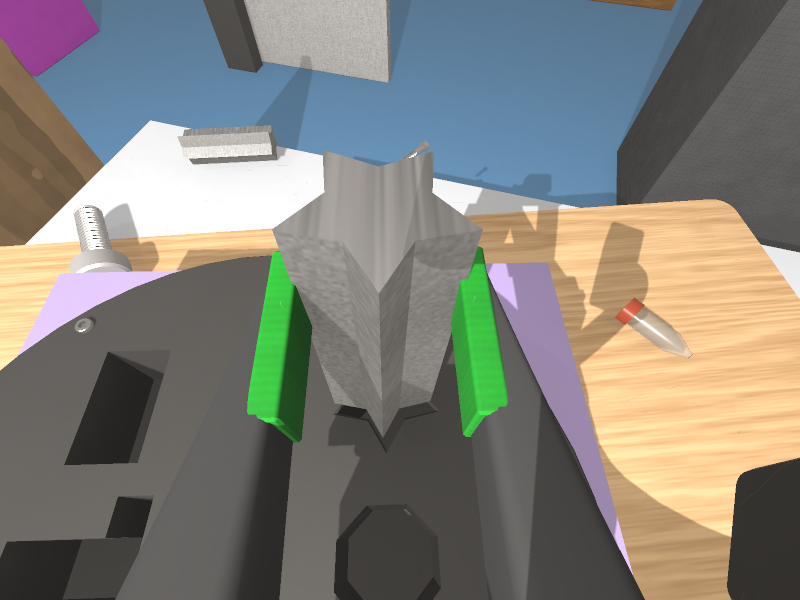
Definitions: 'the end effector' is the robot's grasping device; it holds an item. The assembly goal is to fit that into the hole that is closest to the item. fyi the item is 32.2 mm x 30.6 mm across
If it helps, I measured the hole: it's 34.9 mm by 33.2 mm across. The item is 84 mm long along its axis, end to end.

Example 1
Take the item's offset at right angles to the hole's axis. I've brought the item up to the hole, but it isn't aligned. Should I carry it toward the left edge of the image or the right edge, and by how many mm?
The right edge, 0.8 mm
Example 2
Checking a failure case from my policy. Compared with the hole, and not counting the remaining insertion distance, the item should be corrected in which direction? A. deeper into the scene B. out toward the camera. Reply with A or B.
B
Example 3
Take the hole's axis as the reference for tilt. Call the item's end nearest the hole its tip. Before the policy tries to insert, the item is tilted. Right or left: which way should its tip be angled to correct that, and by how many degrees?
Right, 2 degrees
